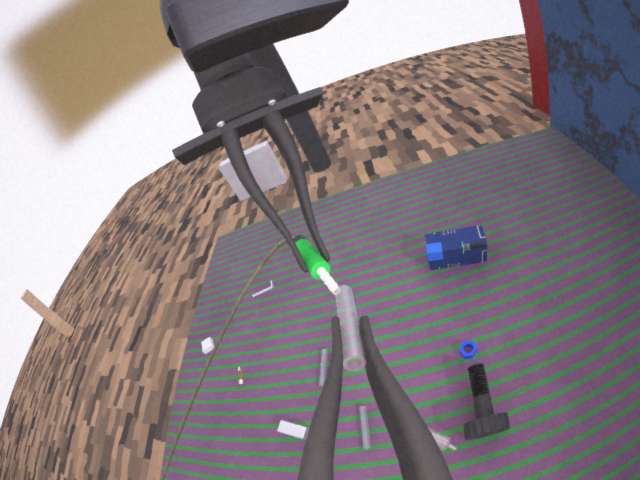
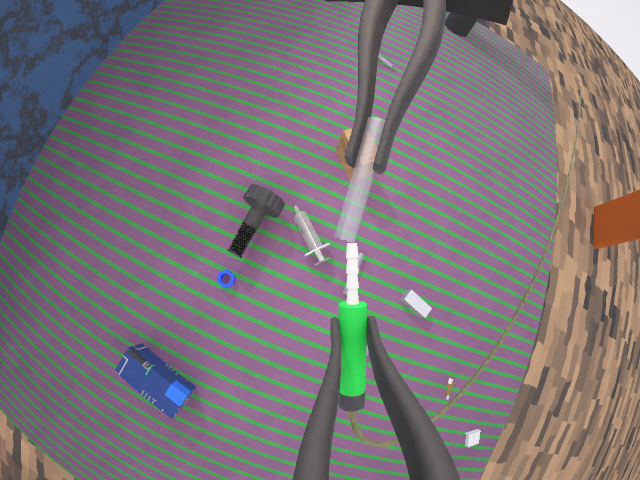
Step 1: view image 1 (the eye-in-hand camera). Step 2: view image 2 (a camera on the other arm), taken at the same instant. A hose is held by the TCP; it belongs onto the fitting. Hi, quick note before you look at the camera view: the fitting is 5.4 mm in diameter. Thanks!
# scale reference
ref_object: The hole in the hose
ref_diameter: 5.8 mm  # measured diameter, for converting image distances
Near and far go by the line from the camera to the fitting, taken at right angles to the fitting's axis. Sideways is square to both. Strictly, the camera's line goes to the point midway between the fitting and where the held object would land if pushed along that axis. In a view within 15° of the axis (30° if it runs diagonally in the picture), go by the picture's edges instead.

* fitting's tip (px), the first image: (336, 291)
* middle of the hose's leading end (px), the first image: (343, 292)
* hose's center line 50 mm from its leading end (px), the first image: (353, 357)
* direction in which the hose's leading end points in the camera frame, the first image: [-0.01, -0.36, 0.93]
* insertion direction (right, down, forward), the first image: [-0.32, -0.33, 0.89]
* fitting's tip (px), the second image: (351, 243)
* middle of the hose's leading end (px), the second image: (344, 239)
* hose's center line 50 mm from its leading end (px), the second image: (376, 128)
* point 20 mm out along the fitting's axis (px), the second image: (350, 195)
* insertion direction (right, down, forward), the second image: [0.02, 1.00, 0.02]
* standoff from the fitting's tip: 1 mm
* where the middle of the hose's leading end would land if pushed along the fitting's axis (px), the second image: (344, 243)
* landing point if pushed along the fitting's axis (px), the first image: (342, 290)
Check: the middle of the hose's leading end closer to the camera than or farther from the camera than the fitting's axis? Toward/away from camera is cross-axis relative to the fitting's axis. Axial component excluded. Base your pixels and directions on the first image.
farther
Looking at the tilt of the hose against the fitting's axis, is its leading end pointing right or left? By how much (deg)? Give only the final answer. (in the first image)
right, 16°
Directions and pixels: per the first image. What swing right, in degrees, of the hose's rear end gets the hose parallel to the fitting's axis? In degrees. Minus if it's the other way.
+16
